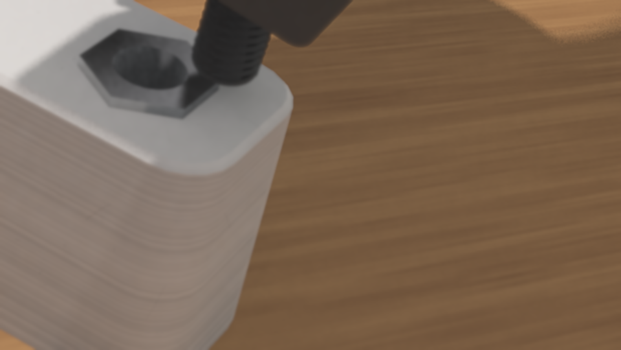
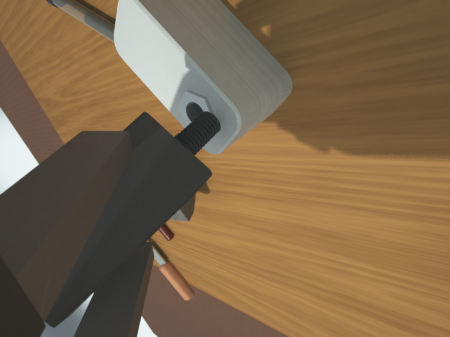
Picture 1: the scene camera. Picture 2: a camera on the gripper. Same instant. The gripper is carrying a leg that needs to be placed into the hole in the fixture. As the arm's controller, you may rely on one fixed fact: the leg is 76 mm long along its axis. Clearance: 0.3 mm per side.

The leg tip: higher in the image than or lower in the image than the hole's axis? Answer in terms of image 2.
lower

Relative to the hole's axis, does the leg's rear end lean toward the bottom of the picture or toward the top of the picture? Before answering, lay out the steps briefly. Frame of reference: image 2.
Tip at (211, 121)
50 mm back along its center line: (110, 216)
If it were straight, that would be at (96, 193)
The difference has a component of 28.0 px toward the bottom of the picture
At about 3.47 px/mm, that's 28.0 / 3.47 = 8.1 mm
Its rear end leans asin(8.1 / 50) = 9° that way, so its tip points toward the top of the picture
=> down

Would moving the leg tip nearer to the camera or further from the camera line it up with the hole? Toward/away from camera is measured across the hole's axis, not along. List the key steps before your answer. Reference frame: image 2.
Image 2: tip at (211, 121), hole at (195, 114)
Image 1: tip at (224, 62), hole at (150, 67)
Let g be the gap along the axis, d the offset away from image 2's camera, and s the offset downward in image 2
s ≈ 5.6 mm
In image 2 it looks -4.0 mm out along the axis: 0.78 g + 0.63 d - 0.02 s = -4.0
In image 1 it looks 2.8 mm out along the axis: 0.84 g - 0.4 d - 0.38 s = 2.8
Solving: g = 1.8 mm, d = -8.5 mm
=> further

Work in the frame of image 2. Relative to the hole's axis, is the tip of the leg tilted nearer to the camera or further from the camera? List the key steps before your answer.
If it were straight, the leg would be seen about 49° from end-on
It's seen about 56° from end-on
Its rear end leans 56 - 49 = 7° further from the camera, so its tip points nearer to the camera
=> nearer
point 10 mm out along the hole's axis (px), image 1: (163, 6)
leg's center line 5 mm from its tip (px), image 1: (232, 37)
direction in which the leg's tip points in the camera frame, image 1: [-0.26, 0.64, 0.72]
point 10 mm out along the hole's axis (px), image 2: (178, 124)
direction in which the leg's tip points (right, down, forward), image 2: [0.59, -0.65, 0.48]
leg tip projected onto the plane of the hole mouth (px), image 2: (214, 119)
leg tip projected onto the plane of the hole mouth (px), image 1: (221, 73)
